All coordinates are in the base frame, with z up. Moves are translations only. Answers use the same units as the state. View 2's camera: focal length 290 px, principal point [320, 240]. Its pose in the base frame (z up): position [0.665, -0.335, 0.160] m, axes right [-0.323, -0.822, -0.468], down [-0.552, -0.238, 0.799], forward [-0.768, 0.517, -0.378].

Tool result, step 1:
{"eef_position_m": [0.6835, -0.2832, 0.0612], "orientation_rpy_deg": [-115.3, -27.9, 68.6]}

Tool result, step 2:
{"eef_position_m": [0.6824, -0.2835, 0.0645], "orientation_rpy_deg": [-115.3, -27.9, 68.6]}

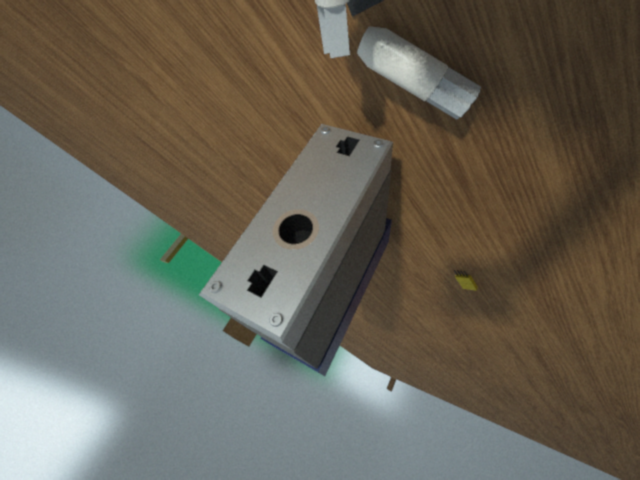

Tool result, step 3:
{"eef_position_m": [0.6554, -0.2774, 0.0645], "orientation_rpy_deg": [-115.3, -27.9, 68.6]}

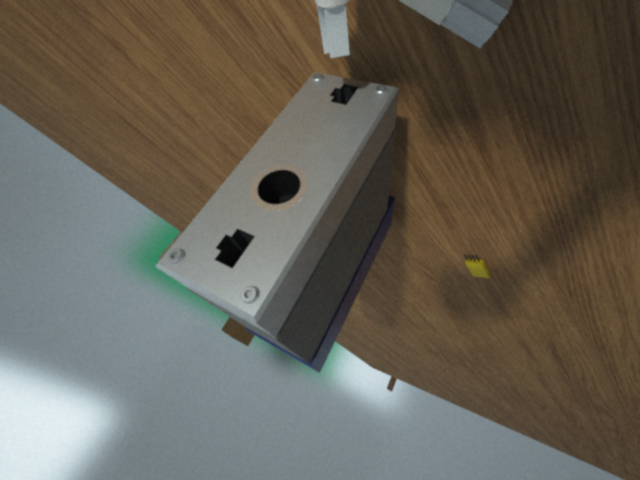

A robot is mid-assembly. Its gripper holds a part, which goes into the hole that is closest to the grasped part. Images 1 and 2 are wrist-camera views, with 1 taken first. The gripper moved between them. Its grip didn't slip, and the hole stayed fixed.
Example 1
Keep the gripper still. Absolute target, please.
[0.6554, -0.2774, 0.0645]

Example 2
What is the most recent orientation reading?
[-115.3, -27.9, 68.6]
